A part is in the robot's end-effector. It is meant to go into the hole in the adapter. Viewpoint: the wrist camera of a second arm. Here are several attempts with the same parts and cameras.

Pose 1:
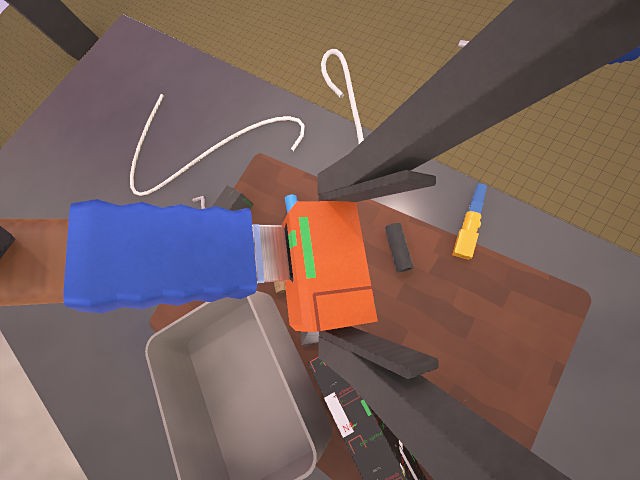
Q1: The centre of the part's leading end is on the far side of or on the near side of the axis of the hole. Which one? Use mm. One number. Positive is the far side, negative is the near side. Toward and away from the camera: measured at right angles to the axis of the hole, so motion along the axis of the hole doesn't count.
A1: 0.1
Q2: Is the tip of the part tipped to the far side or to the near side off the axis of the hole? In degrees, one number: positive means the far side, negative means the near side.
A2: 12
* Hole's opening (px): [287, 254]
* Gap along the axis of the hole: 1.4 mm

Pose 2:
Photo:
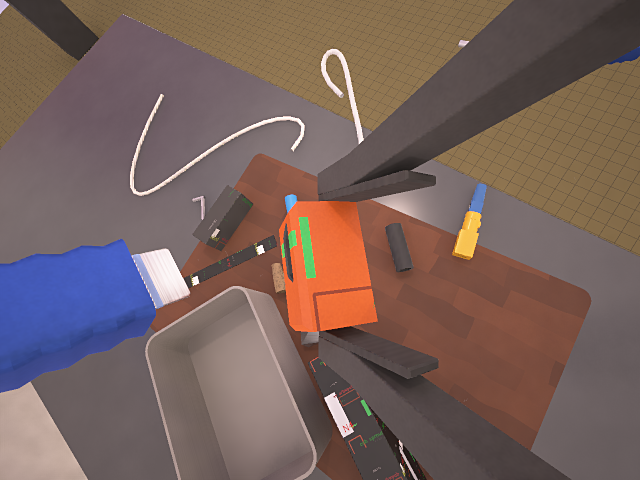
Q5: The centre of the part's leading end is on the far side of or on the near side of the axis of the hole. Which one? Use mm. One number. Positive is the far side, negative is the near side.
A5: 10.3
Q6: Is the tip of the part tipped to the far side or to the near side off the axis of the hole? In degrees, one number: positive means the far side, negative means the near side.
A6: 31
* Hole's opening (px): [287, 254]
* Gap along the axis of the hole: 33.8 mm

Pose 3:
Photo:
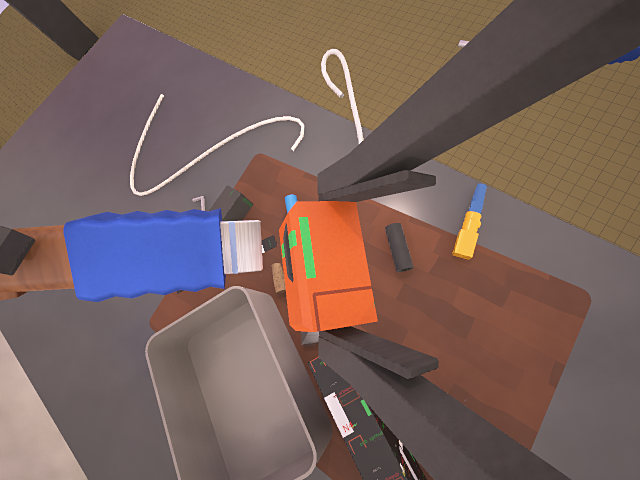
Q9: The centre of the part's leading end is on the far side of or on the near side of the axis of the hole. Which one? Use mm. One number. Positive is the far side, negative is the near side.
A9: 10.2
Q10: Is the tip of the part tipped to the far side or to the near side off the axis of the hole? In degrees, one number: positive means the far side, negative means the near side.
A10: -3
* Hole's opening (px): [287, 254]
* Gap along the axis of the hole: 6.9 mm

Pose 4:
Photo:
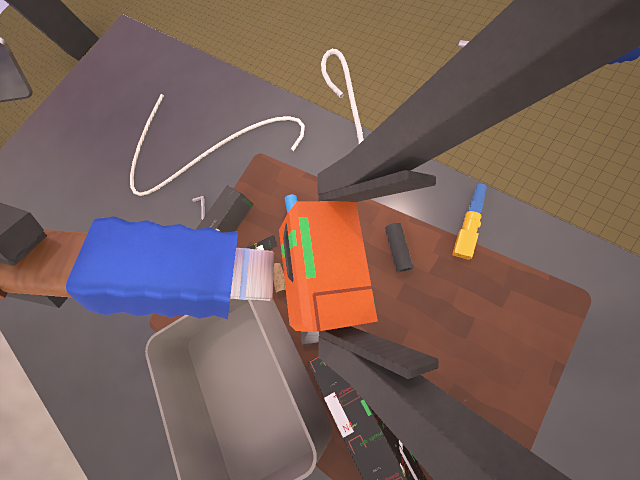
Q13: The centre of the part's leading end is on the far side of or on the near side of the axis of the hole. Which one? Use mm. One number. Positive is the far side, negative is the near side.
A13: 6.6
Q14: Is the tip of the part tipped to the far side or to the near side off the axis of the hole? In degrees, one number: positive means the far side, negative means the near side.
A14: -2
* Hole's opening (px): [287, 254]
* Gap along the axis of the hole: 4.5 mm
